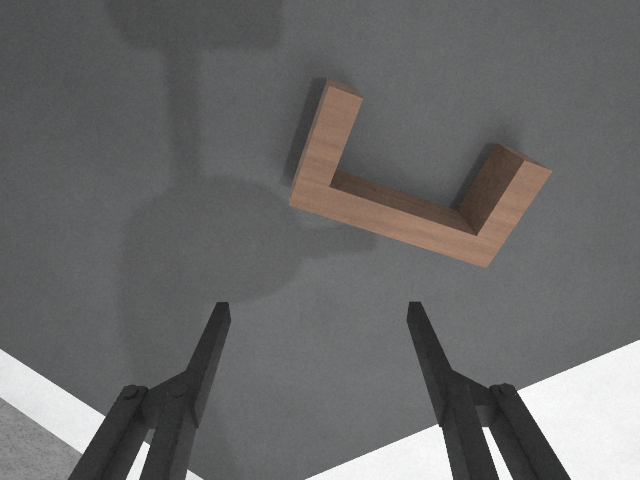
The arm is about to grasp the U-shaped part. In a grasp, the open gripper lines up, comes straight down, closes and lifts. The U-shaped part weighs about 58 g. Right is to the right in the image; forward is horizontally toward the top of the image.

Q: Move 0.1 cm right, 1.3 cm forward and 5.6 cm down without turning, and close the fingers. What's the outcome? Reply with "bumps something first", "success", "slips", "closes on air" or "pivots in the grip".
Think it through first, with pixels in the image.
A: Open fingertips: [250, 226] and [390, 226]
Their height above the table: 2.1 cm
Way in: a finger hits the U-shaped part at [396, 226].
Answer: bumps something first

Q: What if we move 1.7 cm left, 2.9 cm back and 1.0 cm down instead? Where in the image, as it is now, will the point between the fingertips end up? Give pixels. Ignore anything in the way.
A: [283, 344]

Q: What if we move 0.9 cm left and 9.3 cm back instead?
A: [302, 445]
